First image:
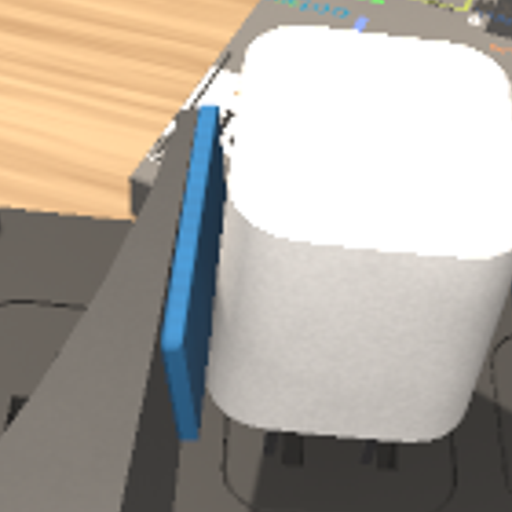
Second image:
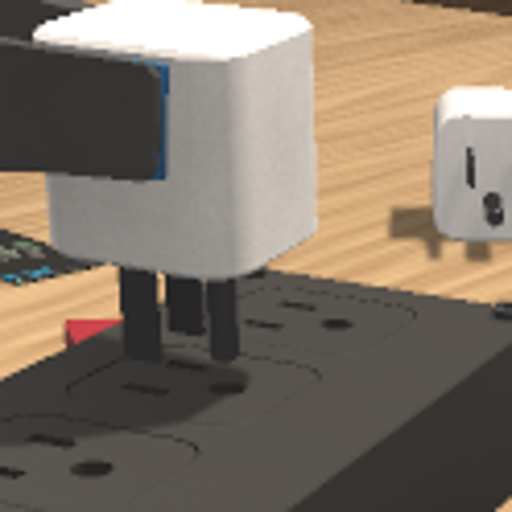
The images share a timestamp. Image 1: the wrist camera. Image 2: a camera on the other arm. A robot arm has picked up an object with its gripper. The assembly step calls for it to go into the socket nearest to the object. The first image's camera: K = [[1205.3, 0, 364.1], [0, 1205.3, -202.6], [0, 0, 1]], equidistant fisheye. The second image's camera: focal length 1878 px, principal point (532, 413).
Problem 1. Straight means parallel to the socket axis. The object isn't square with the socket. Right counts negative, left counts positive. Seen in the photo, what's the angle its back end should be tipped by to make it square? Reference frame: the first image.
3.6°

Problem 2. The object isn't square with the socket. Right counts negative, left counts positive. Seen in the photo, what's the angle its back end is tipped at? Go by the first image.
-3.6°

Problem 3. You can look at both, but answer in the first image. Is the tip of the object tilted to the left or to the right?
The tip is tilted to the left.

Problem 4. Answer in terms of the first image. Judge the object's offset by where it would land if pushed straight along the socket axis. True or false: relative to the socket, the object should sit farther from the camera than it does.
True

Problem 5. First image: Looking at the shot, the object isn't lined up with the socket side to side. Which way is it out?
Left

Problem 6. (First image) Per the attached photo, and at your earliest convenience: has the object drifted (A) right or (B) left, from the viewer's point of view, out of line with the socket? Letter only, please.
B
